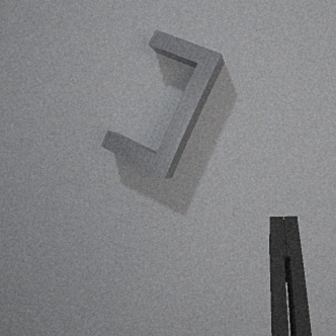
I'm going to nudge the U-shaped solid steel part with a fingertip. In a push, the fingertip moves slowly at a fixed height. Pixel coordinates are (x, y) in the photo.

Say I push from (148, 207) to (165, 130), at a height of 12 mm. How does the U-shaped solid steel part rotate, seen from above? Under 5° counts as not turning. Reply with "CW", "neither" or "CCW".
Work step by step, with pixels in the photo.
In the photo, it goes mostly up.
The center of mass is at (171, 106).
The push's line passes through the center of mass.
Pushing up, through the center of mass, slides it with almost no turn.
Answer: neither
